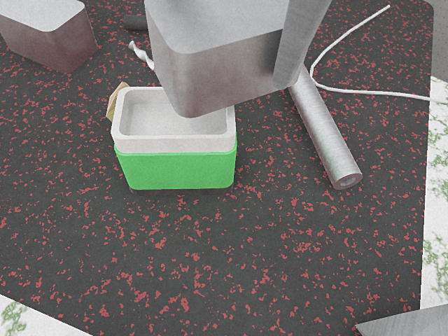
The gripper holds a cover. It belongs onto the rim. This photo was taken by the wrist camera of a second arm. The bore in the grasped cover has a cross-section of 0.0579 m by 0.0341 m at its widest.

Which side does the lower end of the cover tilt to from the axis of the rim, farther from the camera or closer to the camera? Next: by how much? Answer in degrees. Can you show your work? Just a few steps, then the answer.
If it were straight, the cover would be seen about 49° from end-on
It's seen about 47° from end-on
Its upper end leans 49 - 47 = 2° closer to the camera, so its lower end points farther from the camera
Answer: farther, 2°
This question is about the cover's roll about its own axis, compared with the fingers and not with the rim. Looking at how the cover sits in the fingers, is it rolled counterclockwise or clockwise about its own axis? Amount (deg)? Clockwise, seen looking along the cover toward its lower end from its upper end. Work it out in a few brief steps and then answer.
Across its lower end, its midline runs from [164, 91] to [283, 56]
Square in the fingers, that would run from [187, 114] to [260, 38]
So it's rolled about 31° clockwise
Answer: clockwise, 31°
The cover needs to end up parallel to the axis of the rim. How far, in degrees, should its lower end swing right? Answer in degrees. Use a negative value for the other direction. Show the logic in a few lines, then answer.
Lower end at [227, 73]
30 mm back along its center line: [231, 16]
If it were straight, that would be at [229, 14]
The difference has a component of 1.6 px right
At about 2.51 px/mm, that's 1.6 / 2.51 = 0.6 mm
Its upper end leans asin(0.6 / 30) = 1° that way, so its lower end points left
Answer: 1
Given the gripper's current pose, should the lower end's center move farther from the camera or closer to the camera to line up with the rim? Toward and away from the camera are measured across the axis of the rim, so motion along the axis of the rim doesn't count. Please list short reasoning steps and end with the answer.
Lower end at [227, 73], rim at [174, 111]
Gap along the axis ≈ 12.4 mm
Pushed straight on, it lands at [226, 92]
Its miss has a component of 17.2 px farther from the camera
Scale that way ≈ 1.49 px/mm
Offset = 17.2 / 1.49 = 11.5 mm
Answer: closer
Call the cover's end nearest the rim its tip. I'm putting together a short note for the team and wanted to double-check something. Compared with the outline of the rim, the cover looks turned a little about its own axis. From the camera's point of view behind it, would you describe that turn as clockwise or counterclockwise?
Counterclockwise
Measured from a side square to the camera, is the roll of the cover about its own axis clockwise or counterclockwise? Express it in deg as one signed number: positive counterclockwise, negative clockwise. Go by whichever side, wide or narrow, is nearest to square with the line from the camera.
29
